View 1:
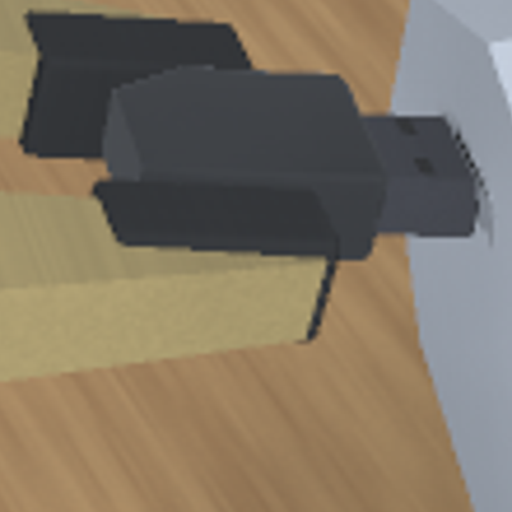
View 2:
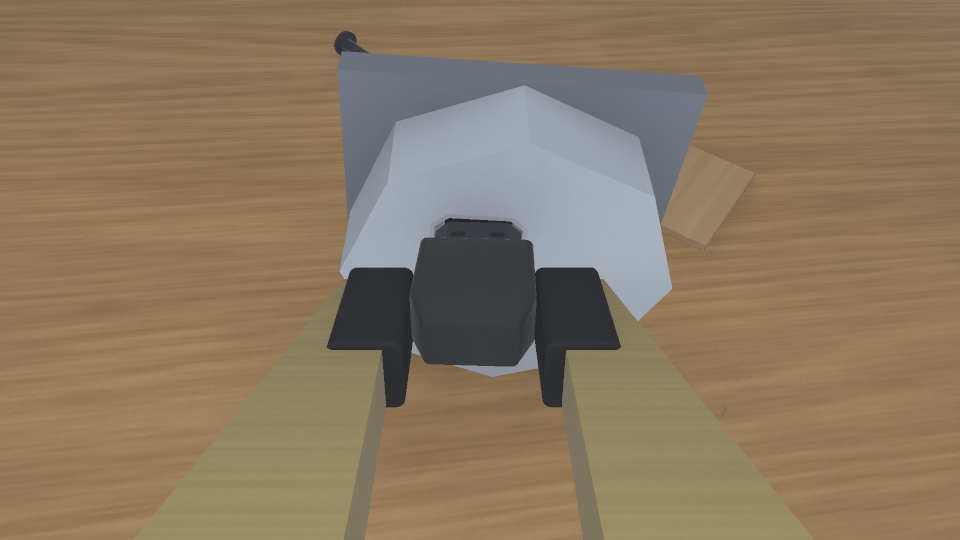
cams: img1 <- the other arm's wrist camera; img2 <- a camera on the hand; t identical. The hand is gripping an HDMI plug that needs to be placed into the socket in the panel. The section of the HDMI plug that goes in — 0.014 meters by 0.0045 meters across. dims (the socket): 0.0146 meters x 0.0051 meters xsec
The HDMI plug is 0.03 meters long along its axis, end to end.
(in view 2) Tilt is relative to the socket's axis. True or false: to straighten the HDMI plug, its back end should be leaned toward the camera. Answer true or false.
false

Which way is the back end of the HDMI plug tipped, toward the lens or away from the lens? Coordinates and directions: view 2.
Toward the lens

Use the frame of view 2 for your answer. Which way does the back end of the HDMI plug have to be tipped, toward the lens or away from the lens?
Away from the lens

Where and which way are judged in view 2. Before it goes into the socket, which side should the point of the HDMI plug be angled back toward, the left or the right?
It should be angled back toward the left.

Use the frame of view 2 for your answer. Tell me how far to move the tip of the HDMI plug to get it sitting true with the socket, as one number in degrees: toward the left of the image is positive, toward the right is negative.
2.1°

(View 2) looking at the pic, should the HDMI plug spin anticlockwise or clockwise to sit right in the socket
clockwise

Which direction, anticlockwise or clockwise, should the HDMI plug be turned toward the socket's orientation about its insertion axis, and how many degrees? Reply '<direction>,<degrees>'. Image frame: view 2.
clockwise,4.3

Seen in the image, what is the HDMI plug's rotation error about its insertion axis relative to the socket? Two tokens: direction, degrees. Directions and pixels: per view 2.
anticlockwise 4.3
